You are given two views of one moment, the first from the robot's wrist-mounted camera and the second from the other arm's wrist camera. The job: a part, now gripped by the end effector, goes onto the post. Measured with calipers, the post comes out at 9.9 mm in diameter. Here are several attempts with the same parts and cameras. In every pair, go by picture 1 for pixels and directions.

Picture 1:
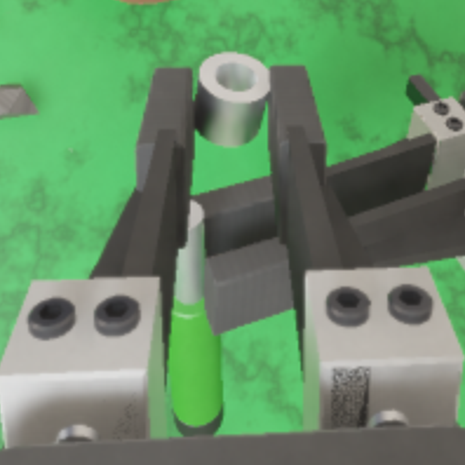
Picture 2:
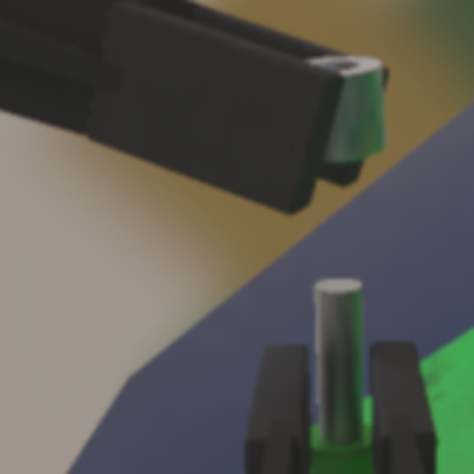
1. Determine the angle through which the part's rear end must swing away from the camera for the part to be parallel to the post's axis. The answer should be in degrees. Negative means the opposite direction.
+1
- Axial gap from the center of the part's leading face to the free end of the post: 30.3 mm

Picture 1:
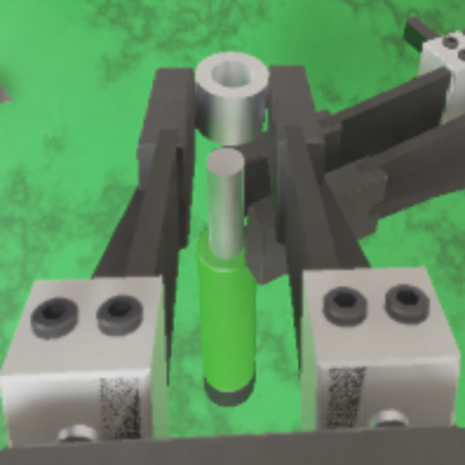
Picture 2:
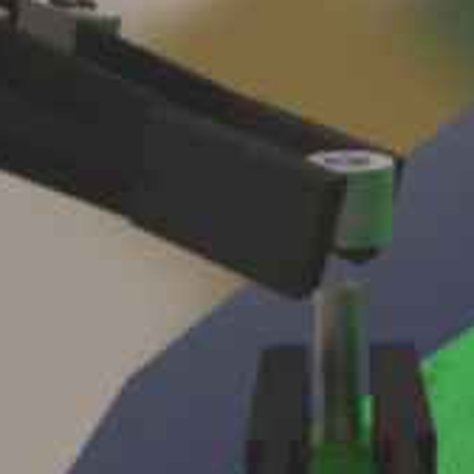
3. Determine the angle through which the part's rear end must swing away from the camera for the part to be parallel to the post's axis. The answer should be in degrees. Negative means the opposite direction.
-2
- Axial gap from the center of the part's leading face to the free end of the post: 11.3 mm
